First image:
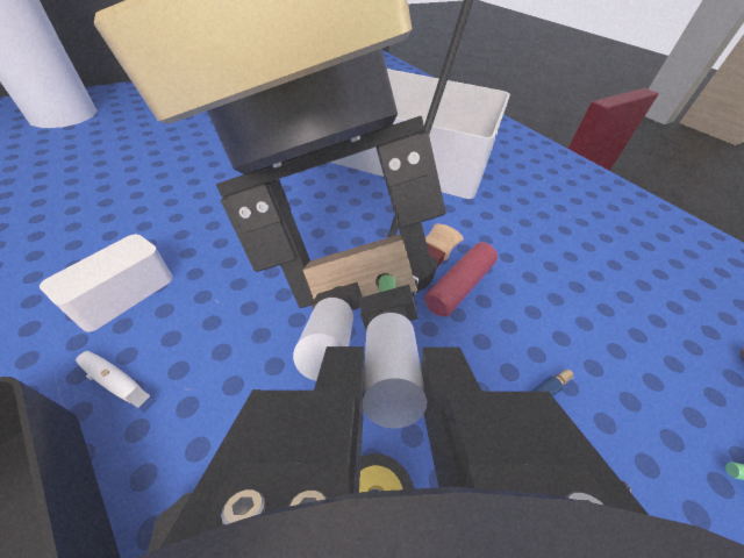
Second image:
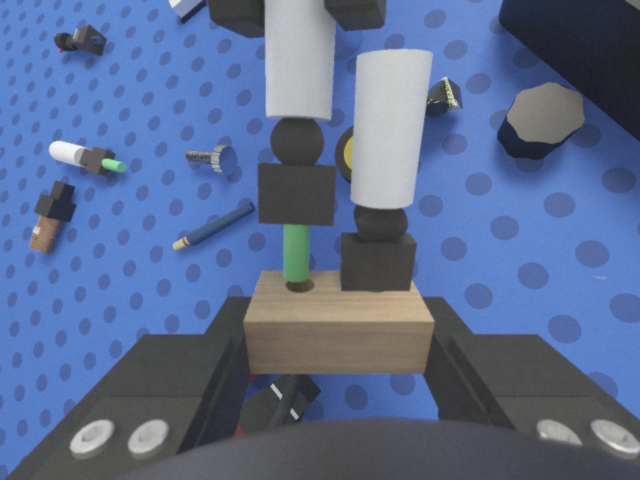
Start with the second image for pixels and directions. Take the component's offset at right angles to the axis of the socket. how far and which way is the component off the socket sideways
1.2 mm left

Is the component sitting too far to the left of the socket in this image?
Yes

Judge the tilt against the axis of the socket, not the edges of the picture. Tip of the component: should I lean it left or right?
Right.

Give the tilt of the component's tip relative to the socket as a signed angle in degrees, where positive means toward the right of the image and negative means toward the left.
-3°

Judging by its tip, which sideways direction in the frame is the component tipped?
Left

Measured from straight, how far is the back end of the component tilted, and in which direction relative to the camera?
6°, away from the camera
